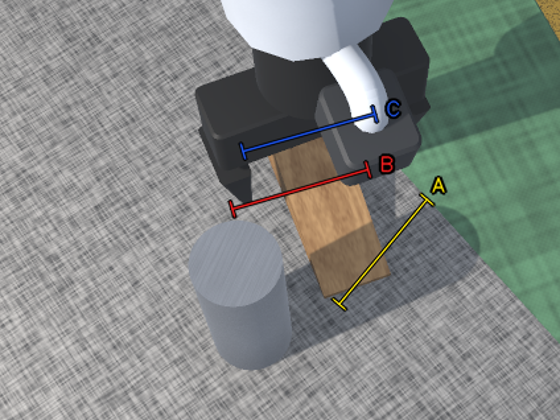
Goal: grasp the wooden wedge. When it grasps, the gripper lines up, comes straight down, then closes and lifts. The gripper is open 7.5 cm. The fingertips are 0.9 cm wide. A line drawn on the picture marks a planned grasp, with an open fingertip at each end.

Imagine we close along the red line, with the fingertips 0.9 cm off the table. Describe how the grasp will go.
It's held firmly, and lifts cleanly.
